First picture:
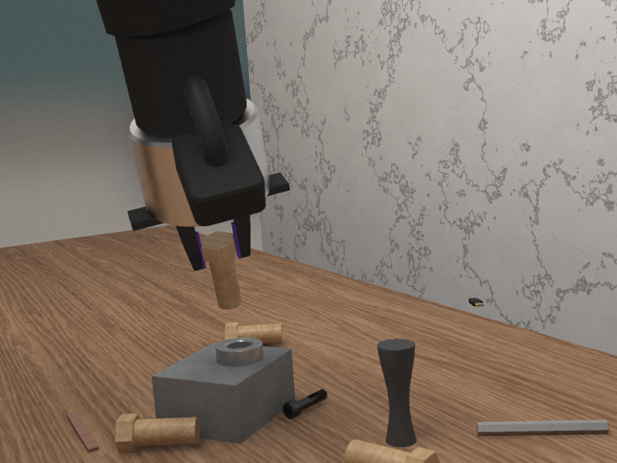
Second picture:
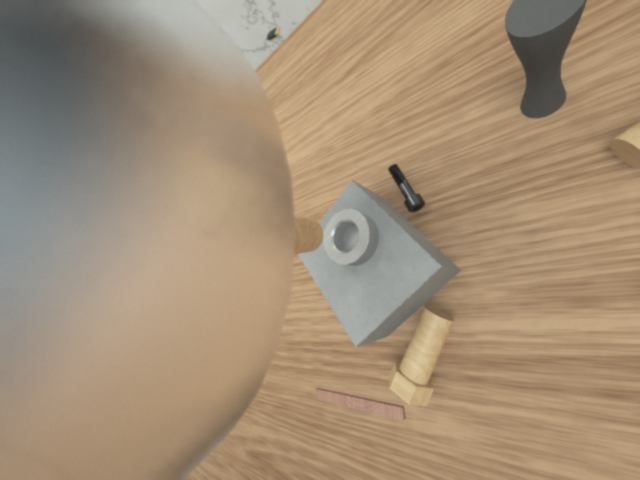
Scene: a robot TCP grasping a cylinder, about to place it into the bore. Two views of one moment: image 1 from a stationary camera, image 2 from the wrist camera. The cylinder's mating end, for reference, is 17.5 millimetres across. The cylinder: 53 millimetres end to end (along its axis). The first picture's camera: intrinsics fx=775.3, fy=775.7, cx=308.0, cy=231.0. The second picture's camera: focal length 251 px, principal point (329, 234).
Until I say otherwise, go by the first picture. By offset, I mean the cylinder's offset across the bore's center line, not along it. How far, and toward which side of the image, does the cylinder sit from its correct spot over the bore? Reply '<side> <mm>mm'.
left 3.9mm

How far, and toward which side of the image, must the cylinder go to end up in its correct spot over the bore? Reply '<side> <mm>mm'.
right 3.9mm

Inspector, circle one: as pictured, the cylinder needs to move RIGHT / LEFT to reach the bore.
Right

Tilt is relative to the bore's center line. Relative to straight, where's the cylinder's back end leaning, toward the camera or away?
It's leaning toward the camera.

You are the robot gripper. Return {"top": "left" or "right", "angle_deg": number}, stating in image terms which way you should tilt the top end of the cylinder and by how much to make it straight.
{"top": "right", "angle_deg": 5}

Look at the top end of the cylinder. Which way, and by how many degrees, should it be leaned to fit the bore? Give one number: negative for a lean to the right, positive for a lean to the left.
-5°

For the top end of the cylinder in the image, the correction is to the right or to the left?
right
